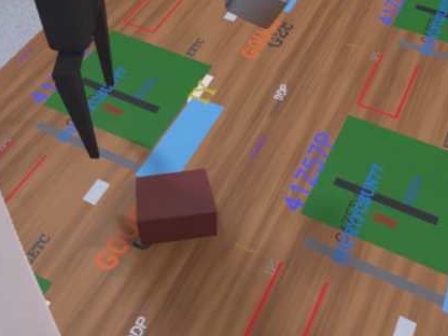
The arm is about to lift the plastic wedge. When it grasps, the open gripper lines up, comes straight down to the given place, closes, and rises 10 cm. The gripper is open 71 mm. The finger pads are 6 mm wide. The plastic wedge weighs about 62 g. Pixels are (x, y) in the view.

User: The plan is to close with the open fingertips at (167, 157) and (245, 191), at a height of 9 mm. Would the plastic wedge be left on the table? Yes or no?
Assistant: Yes
